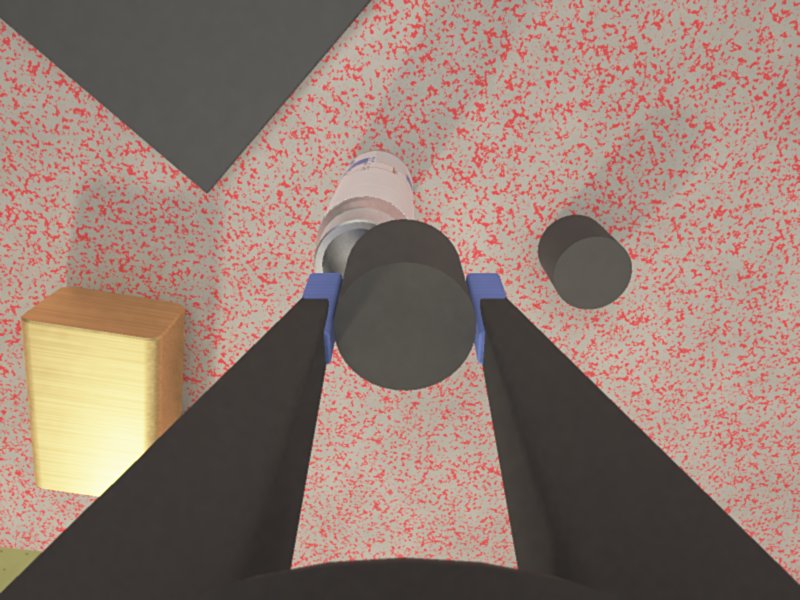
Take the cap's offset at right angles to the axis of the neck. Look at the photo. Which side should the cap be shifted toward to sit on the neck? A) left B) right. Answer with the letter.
A

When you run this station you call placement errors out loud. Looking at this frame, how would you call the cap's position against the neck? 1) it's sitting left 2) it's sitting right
2

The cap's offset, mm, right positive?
11 mm
